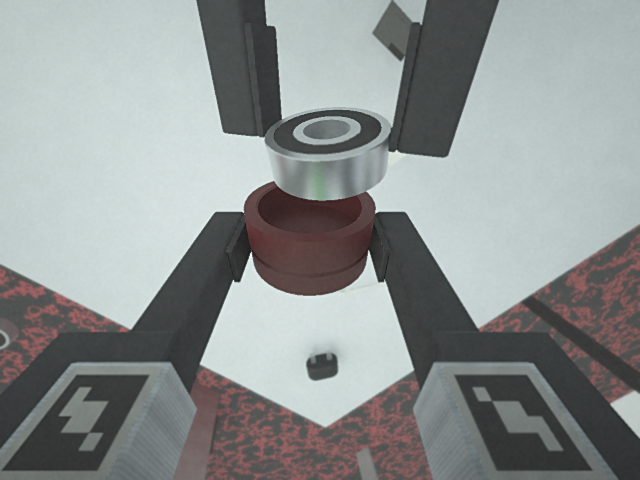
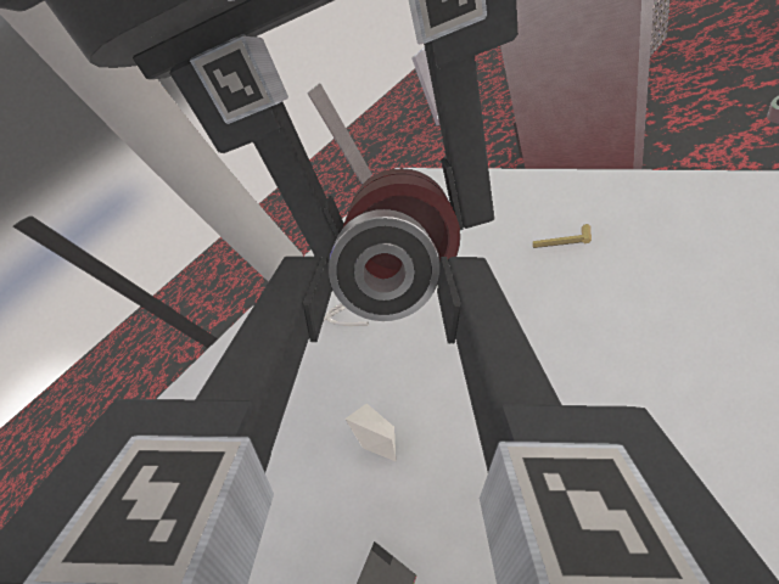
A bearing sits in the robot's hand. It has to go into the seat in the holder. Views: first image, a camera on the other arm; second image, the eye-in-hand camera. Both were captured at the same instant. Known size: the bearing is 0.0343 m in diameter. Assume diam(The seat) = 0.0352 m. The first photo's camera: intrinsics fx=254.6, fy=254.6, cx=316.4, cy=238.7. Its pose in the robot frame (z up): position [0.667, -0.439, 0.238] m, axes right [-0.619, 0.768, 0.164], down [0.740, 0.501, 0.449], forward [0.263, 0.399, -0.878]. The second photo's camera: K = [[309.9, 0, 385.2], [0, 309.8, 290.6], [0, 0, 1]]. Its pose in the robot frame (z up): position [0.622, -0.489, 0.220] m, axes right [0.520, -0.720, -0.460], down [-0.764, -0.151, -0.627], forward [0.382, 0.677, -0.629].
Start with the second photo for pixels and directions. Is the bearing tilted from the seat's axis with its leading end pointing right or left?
left

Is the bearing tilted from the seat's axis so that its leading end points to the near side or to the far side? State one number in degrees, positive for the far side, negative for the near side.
9

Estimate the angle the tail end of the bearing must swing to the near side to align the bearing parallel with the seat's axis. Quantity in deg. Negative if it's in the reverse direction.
-9

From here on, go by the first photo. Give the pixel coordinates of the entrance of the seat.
(310, 201)

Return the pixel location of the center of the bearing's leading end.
(328, 166)

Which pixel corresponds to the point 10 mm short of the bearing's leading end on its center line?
(326, 133)

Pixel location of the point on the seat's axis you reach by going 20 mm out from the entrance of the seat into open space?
(309, 141)

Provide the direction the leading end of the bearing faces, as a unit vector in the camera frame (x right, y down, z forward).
[0.09, 0.70, 0.70]

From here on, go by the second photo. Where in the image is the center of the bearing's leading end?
(383, 261)

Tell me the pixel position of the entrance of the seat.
(400, 244)

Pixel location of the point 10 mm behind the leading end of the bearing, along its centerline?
(384, 272)

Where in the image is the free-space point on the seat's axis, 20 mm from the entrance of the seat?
(401, 271)

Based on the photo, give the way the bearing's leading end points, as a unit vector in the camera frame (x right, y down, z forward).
[-0.04, -0.42, 0.91]

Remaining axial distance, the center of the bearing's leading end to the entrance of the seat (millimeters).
13.3 mm

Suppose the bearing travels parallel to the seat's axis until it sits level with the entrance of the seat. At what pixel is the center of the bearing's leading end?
(384, 244)

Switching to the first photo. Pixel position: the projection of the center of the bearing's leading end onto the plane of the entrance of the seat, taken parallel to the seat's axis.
(327, 204)
